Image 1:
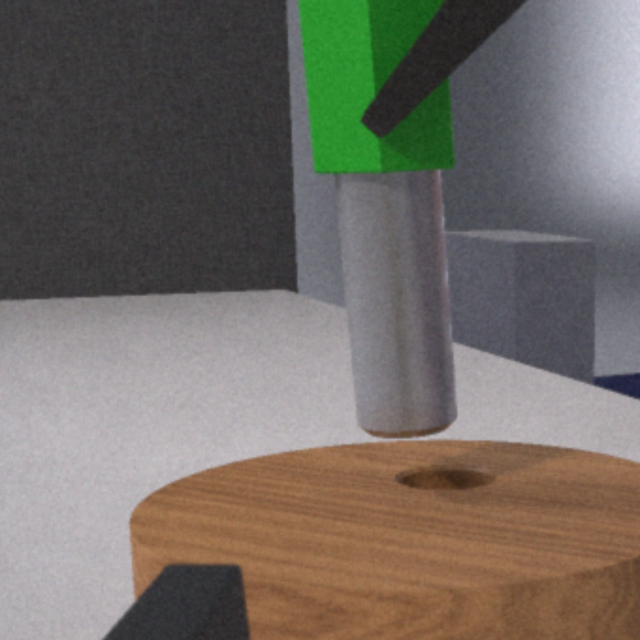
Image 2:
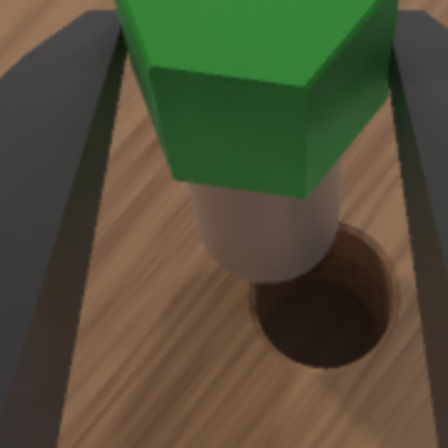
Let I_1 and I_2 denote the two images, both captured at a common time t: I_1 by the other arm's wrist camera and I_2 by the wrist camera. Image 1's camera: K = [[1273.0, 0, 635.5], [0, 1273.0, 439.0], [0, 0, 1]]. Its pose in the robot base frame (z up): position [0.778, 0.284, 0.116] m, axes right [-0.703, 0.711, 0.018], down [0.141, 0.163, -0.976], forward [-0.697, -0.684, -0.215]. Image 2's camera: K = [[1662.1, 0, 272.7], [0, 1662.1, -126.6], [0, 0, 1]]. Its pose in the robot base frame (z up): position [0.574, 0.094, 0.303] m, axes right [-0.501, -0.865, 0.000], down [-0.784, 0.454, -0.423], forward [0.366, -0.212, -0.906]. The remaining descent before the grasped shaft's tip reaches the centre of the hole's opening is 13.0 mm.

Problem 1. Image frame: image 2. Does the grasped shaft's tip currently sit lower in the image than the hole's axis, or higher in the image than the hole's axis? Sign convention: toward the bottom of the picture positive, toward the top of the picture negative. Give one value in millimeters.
-9

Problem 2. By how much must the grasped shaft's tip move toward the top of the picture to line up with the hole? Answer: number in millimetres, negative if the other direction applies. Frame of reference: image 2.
-9

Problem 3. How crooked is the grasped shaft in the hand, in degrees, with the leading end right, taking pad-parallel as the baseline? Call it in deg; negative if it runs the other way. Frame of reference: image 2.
1

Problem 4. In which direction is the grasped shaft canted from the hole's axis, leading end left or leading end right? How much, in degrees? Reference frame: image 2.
1° right

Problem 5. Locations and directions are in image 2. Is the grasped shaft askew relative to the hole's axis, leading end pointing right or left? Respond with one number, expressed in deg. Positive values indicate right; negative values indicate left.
1

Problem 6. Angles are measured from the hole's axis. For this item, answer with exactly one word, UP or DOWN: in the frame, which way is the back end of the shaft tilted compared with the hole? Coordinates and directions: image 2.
UP

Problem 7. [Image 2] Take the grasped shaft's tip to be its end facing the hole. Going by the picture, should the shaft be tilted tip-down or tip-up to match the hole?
tip-up
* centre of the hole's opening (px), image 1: (447, 476)
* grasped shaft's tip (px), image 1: (408, 428)
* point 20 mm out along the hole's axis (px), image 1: (446, 387)
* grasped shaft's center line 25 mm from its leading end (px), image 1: (398, 311)
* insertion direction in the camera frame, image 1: [-0.02, 0.98, 0.21]
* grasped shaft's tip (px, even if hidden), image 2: (267, 215)
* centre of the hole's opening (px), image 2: (324, 295)
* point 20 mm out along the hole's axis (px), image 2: (328, 268)
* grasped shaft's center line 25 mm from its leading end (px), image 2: (263, 160)
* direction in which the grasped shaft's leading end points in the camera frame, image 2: [0.02, 0.48, 0.88]
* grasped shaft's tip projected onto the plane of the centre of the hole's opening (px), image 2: (268, 235)
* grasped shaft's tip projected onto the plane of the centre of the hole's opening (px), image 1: (409, 488)
